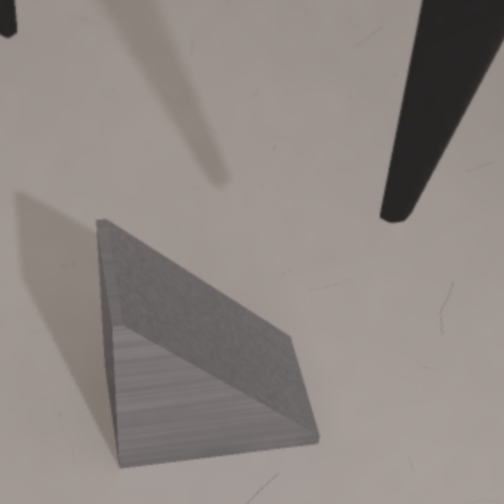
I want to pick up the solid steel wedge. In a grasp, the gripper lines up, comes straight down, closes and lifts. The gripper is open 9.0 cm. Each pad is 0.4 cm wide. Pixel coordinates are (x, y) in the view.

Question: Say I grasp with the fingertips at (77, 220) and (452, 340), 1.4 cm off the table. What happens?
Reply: The fingers miss it, and close on air.
